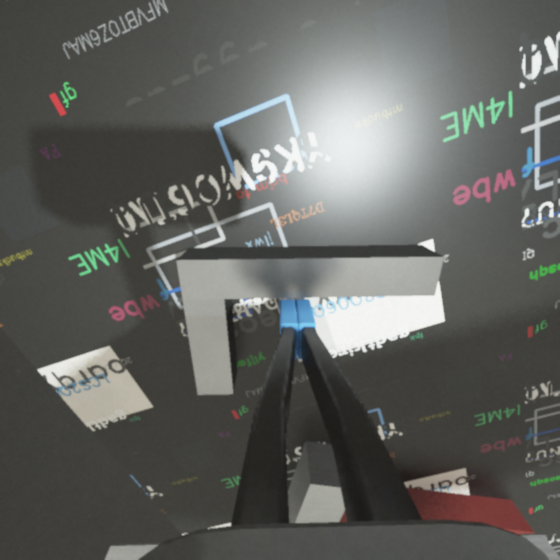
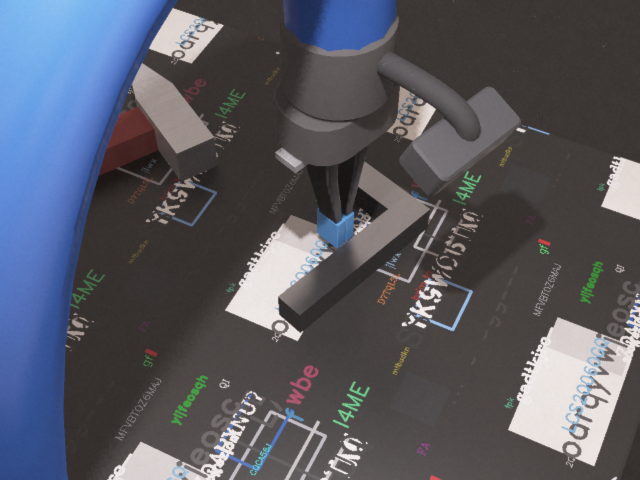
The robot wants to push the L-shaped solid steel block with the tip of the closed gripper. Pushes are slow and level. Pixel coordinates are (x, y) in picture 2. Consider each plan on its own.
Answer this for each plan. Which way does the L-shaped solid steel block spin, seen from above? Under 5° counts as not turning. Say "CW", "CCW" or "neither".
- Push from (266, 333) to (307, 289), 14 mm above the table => neither
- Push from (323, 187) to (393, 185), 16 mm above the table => CW
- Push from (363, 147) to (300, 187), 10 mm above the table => CCW
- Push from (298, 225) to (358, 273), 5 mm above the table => CCW
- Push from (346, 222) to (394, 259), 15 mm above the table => neither
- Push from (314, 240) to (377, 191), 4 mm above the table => CW
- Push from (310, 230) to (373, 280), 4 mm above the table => CCW
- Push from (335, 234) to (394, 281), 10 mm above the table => CCW
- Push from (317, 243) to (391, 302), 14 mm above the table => CCW
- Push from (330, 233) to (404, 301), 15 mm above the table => CCW
